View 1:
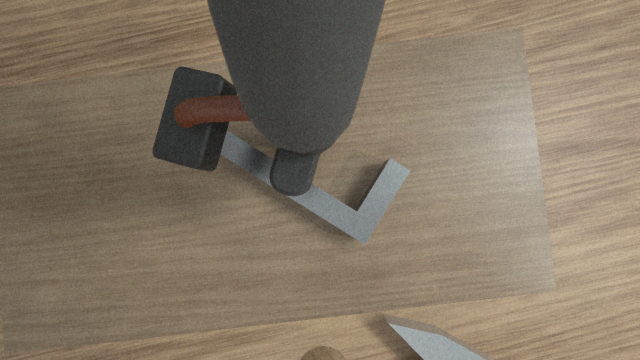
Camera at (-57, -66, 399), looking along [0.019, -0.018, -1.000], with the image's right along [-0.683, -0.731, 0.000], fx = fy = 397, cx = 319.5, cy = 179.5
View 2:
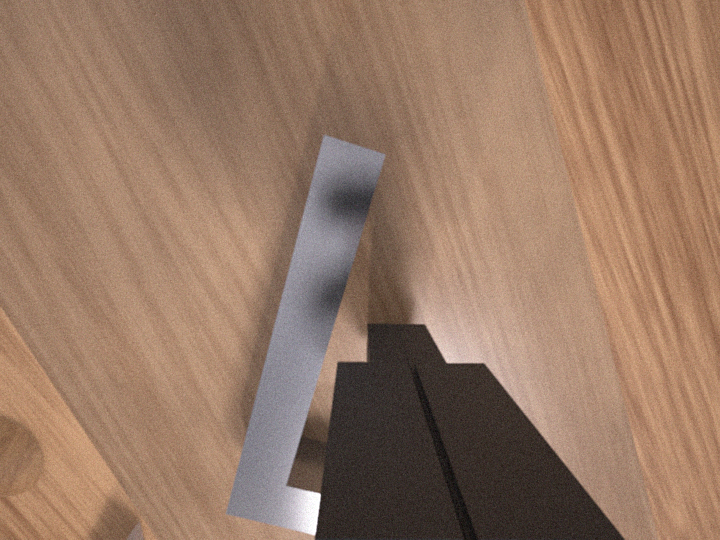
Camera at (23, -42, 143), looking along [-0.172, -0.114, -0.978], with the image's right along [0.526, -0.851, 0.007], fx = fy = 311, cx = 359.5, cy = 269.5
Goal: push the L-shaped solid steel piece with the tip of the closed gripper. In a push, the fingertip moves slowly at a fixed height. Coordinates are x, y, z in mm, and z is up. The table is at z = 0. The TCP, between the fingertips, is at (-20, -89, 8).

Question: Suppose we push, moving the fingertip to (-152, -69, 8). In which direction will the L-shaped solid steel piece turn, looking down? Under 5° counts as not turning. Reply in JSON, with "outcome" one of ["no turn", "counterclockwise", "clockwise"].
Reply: {"outcome": "clockwise"}

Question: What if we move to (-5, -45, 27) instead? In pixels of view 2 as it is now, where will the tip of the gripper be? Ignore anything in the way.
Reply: (327, 273)

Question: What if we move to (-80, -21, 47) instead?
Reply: (155, 426)

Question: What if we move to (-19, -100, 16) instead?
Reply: (419, 357)
